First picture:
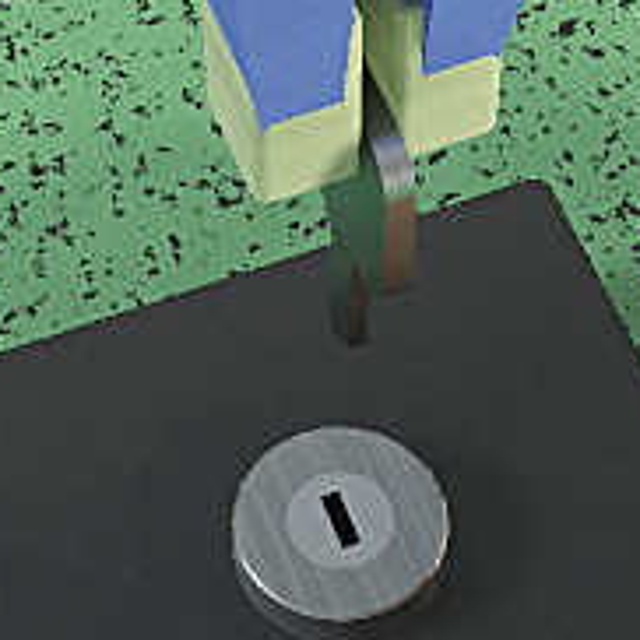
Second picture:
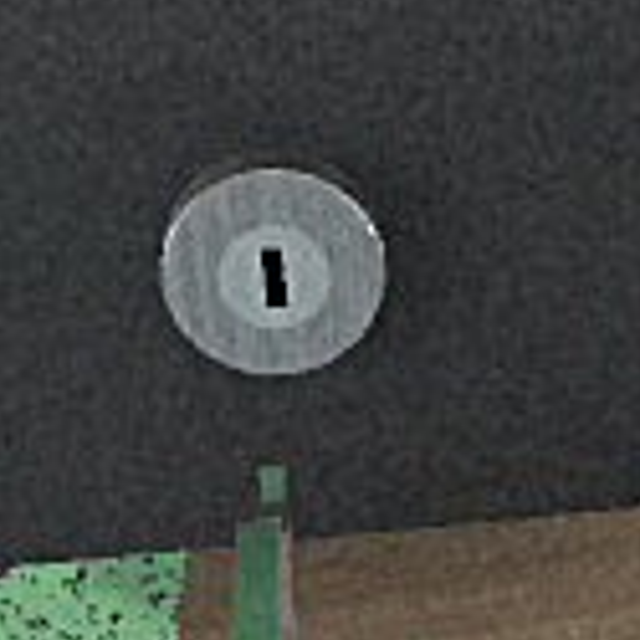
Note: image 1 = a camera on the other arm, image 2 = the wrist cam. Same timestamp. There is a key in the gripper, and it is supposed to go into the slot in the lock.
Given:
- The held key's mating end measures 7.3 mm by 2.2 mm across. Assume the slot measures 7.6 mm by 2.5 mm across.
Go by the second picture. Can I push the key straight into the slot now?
Yes. It's lined up and straight, so slide it straight in.
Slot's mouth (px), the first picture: (340, 519)
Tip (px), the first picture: (344, 333)
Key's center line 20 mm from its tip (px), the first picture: (347, 234)
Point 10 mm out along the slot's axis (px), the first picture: (341, 481)
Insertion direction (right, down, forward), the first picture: [0.03, 0.57, 0.82]
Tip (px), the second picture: (274, 475)
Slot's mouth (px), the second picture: (274, 277)
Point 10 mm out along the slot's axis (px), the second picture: (273, 314)
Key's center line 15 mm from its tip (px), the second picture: (275, 566)
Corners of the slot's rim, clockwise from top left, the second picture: (260, 249), (281, 247), (288, 306), (267, 308)
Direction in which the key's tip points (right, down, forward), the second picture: [-0.08, -0.51, 0.86]
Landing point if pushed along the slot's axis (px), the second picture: (275, 277)
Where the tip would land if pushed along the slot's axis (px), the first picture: (341, 519)
